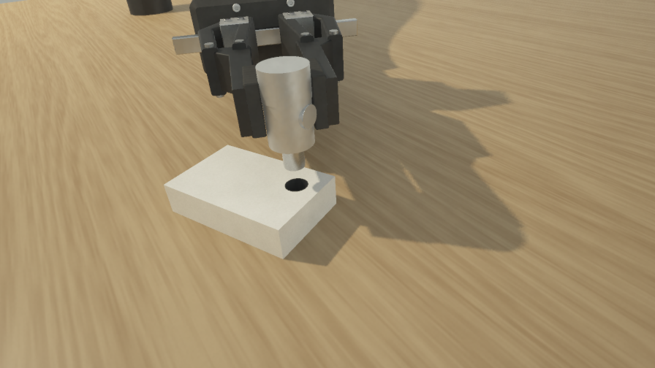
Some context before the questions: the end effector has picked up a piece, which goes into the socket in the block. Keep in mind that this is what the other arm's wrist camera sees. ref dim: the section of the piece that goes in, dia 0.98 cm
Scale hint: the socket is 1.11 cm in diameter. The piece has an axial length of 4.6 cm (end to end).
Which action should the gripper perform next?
It's lined up and straight, so push it straight in.
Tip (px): (294, 165)
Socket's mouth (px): (296, 184)
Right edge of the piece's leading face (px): (304, 164)
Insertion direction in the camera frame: [0.05, 0.82, 0.56]
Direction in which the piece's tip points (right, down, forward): [0.05, 0.82, 0.56]
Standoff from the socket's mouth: 10.4 mm
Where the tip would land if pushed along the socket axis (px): (296, 184)
